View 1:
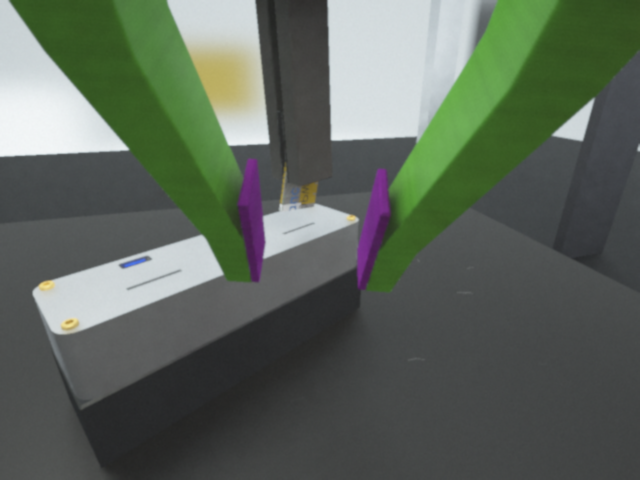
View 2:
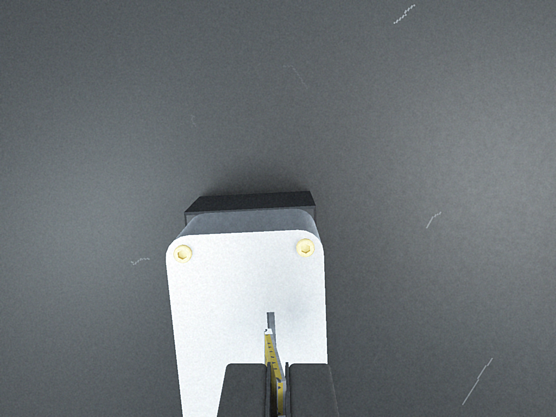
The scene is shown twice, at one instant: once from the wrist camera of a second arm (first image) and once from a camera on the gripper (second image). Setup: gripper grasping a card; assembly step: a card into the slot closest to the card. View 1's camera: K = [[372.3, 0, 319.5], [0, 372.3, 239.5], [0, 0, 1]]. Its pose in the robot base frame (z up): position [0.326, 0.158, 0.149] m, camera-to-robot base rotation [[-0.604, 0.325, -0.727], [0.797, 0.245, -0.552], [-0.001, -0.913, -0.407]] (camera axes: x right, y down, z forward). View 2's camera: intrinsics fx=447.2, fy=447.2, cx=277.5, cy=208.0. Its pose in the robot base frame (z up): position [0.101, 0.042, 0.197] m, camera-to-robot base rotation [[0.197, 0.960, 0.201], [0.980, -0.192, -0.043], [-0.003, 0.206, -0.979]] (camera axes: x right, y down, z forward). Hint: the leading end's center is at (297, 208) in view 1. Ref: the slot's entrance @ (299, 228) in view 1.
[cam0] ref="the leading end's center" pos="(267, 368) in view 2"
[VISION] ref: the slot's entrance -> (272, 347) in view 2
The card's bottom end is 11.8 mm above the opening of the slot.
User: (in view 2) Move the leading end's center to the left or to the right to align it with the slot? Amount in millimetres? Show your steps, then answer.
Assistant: Leading end at (267, 368), slot at (272, 347)
Gap along the axis ≈ 11.8 mm
Pushed straight in, it lands at (268, 347)
Its miss has a component of 3.9 px to the left
Scale that way ≈ 3.13 px/mm
Offset = 3.9 / 3.13 = 1.2 mm
Answer: Right, 1.2 mm
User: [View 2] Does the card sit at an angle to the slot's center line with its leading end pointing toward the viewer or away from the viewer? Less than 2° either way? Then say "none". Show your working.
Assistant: Leading end at (267, 368)
20 mm back along its center line: (275, 404)
If it were straight, that would be at (265, 412)
The difference has a component of 7.8 px toward the viewer
At about 3.55 px/mm, that's 7.8 / 3.55 = 2.2 mm
Its tail end leans asin(2.2 / 20) = 6° that way, so its leading end points away from the viewer
Answer: Away
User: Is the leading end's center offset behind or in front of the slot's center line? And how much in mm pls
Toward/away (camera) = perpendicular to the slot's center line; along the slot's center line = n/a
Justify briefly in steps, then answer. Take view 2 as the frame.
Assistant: View 2: leading end at (267, 368), slot at (272, 347)
View 1: leading end at (297, 208), slot at (299, 228)
Let g be the gap along the axis, d the offset away from view 2's camera, and s the offset to the right in view 2
s ≈ -1.2 mm
In view 2 it looks 5.8 mm out along the axis: 0.49 g + 0.87 d + 0.01 s = 5.8
In view 1 it looks 11.2 mm out along the axis: 0.93 g - 0.22 d - 0.31 s = 11.2
Solving: g = 11.7 mm, d = 0.1 mm
Answer: Behind, 0.1 mm
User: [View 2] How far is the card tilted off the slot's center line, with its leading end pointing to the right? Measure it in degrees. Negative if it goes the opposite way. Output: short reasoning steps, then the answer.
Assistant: Leading end at (267, 368)
20 mm back along its center line: (275, 404)
If it were straight, that would be at (265, 412)
The difference has a component of 9.6 px to the right
At about 4.0 px/mm, that's 9.6 / 4.0 = 2.4 mm
Its tail end leans asin(2.4 / 20) = 7° that way, so its leading end points to the left
Answer: -7
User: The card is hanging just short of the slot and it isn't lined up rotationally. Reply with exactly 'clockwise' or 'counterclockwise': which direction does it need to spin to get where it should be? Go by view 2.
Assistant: counterclockwise
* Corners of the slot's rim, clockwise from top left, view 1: (281, 233), (312, 222), (315, 223), (284, 234)
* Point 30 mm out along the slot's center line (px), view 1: (297, 178)
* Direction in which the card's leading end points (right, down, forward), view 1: [-0.16, 0.89, 0.42]
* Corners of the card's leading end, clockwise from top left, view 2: (263, 328), (271, 328), (271, 406), (264, 407)
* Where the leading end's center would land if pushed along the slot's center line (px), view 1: (297, 227)
